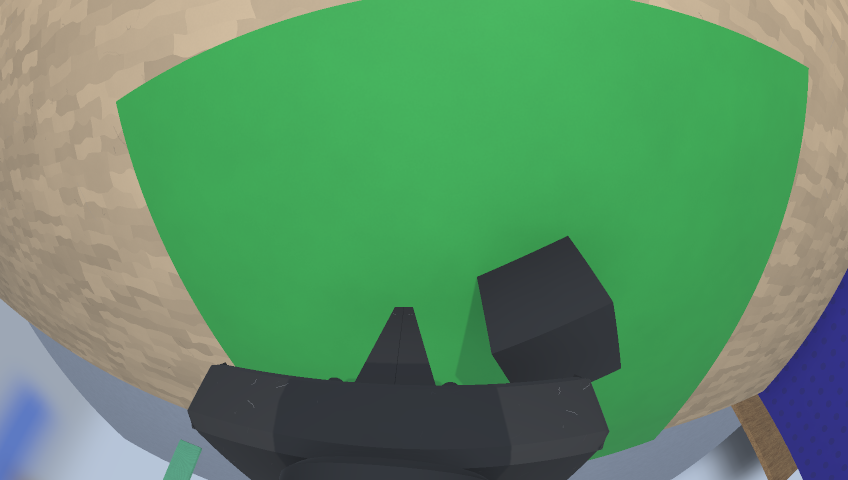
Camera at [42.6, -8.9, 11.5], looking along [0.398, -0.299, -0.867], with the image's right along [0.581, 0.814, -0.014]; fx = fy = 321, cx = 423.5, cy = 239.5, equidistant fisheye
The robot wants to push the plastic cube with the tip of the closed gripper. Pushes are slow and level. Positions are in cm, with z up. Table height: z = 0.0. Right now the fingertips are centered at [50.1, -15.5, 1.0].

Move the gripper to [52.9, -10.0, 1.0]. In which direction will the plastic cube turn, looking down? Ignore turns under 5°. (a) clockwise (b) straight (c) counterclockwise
a
